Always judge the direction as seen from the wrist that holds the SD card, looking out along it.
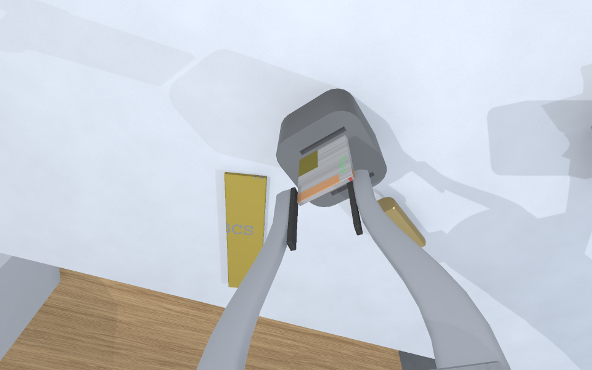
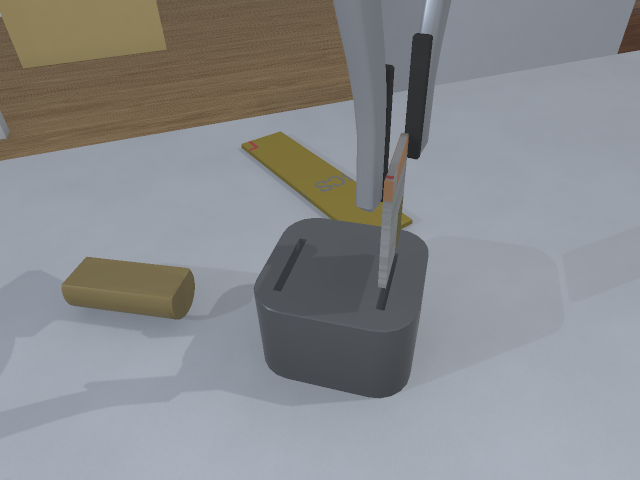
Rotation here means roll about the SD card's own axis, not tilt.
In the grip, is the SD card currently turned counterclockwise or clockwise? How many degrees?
Counterclockwise, 13 degrees
